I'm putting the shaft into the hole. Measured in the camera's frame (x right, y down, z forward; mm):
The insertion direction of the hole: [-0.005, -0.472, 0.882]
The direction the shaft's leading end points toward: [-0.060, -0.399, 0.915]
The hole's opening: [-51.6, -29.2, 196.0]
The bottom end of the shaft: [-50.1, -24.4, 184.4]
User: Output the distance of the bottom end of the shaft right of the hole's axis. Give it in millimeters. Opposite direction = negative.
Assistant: +1.5
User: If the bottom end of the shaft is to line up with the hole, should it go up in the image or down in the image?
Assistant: down
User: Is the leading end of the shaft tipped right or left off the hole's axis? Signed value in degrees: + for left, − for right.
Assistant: +3.1
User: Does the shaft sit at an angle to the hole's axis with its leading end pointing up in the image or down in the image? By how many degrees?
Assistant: down, 4.6°
